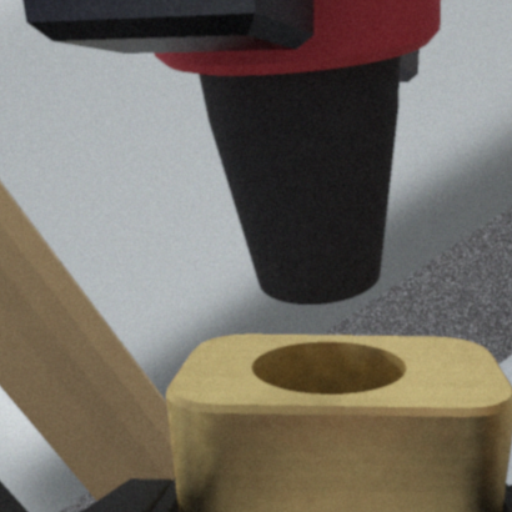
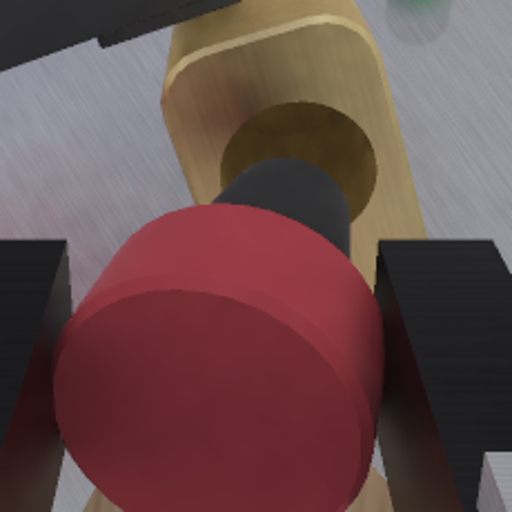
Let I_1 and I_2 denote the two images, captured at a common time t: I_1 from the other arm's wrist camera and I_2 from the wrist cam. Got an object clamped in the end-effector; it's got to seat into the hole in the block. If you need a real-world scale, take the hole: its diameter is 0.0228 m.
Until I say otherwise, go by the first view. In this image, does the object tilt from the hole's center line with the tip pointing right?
Yes
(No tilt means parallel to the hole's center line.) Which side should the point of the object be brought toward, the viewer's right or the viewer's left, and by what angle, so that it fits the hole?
The viewer's left, 5°
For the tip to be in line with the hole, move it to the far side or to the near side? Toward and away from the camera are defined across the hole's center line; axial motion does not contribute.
Far side
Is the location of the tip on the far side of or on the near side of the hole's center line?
Near side
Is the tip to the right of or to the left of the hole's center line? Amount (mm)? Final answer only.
Left, 1 mm
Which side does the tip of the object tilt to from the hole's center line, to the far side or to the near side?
Far side
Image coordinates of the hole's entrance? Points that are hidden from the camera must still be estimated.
(329, 365)
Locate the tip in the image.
(319, 275)
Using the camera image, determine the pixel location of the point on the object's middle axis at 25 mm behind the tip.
(299, 67)
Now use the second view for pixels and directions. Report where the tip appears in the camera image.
(286, 215)
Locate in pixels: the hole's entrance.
(298, 175)
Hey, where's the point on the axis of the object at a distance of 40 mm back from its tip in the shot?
(208, 410)
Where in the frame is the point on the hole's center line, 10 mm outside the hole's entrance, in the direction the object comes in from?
(303, 207)
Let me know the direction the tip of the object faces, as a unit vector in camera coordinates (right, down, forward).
[0.24, -0.39, 0.89]
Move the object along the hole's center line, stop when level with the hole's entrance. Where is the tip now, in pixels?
(280, 171)
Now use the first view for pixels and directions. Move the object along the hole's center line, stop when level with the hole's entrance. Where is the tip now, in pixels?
(319, 370)
